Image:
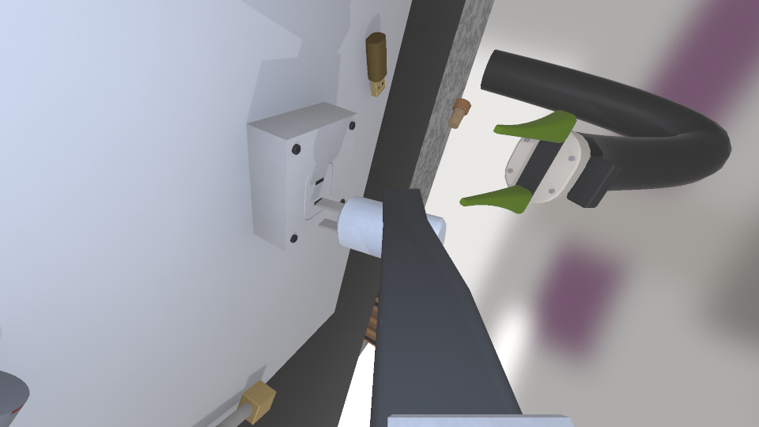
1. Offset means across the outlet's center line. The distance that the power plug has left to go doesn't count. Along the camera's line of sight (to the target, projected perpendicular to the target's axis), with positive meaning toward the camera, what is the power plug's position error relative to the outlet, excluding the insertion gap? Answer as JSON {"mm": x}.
{"mm": 2.9}
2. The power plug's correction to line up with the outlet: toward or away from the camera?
Away
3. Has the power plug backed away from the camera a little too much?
No
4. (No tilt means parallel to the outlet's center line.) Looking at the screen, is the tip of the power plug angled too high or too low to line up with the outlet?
Too low
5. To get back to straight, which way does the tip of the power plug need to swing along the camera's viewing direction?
Toward the camera
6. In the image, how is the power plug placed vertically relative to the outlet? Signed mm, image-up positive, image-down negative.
-9.5 mm
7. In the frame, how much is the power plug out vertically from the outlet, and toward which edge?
9.5 mm, toward the bottom edge
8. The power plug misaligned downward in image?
Yes
